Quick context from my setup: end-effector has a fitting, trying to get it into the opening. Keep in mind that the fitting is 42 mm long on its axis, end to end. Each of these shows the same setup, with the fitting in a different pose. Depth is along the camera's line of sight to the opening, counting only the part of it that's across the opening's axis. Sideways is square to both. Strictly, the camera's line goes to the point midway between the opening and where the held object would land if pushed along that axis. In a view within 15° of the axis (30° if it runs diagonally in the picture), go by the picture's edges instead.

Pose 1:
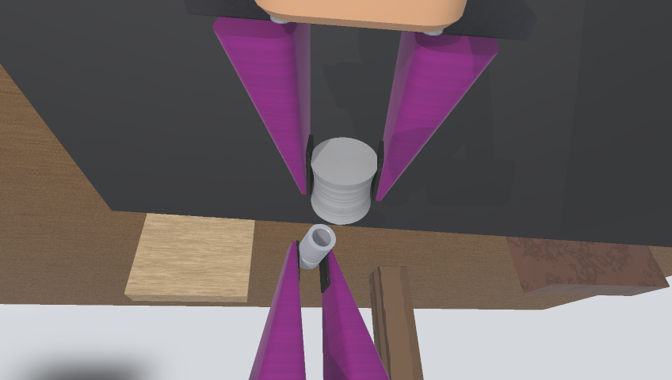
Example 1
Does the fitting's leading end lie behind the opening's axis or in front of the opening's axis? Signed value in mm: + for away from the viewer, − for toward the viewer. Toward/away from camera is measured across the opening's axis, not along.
2.3
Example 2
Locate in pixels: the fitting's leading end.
[339, 220]

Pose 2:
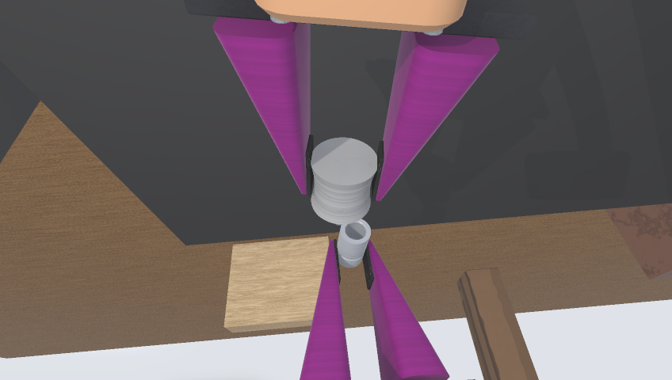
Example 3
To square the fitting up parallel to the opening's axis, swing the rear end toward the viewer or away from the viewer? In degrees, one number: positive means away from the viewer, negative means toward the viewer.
-1
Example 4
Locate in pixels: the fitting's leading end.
[339, 220]

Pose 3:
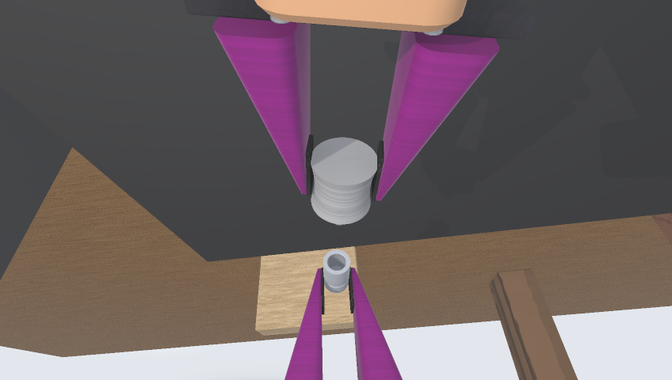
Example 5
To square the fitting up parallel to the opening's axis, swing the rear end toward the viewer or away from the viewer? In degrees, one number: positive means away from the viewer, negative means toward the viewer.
-2
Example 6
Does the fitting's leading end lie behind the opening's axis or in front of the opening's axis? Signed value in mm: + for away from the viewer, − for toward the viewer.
4.0
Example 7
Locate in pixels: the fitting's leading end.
[339, 220]
